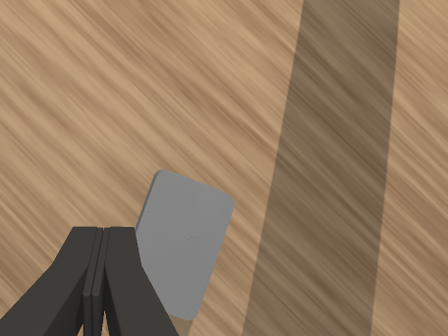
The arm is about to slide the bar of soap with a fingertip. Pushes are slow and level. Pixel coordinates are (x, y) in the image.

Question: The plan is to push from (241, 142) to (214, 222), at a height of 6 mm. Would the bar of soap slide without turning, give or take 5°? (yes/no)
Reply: no

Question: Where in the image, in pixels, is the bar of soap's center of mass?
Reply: (174, 240)

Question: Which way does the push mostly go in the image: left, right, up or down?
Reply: down
